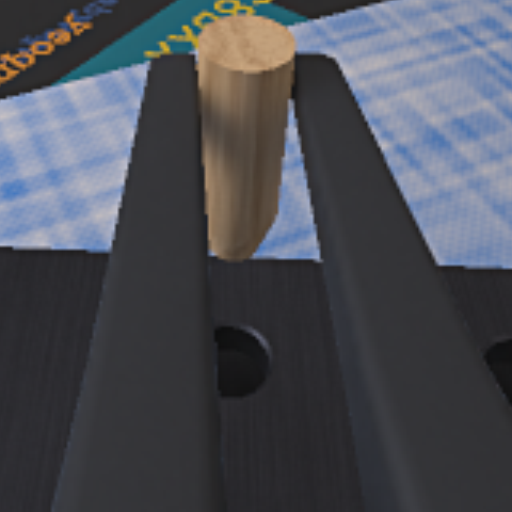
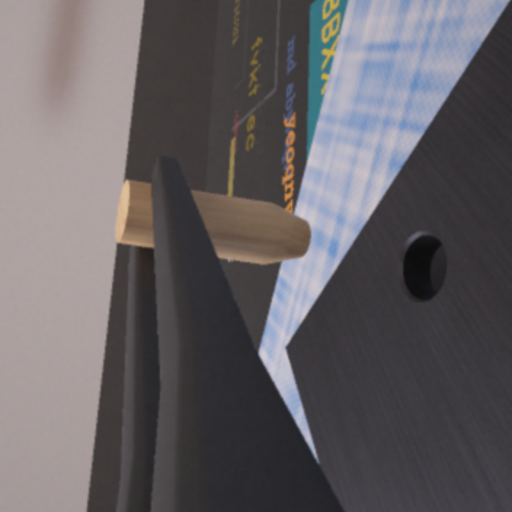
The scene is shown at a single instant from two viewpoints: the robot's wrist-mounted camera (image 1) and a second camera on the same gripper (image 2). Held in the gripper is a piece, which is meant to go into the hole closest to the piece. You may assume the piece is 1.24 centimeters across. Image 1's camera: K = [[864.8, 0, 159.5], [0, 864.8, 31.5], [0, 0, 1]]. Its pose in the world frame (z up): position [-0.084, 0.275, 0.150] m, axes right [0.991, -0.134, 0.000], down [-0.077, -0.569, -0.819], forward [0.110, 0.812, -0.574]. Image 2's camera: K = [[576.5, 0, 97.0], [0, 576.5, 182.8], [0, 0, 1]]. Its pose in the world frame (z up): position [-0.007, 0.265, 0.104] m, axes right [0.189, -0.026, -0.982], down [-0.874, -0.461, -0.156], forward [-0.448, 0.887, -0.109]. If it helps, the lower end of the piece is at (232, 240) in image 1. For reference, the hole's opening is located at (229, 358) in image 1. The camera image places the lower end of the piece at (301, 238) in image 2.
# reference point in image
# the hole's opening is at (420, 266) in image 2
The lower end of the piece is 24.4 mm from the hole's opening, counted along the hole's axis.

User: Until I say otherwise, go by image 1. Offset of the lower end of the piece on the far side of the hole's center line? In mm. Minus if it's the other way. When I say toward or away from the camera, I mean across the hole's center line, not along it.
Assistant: 3.5
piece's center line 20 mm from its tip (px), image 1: (239, 142)
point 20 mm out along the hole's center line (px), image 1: (235, 278)
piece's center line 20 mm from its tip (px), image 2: (206, 224)
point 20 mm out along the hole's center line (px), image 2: (328, 252)
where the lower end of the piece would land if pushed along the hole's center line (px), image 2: (412, 255)
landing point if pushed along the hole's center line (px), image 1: (225, 339)
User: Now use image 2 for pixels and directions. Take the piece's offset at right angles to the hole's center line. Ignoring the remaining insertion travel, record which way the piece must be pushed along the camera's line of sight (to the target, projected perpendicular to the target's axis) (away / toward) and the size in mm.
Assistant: Toward, 3.0 mm
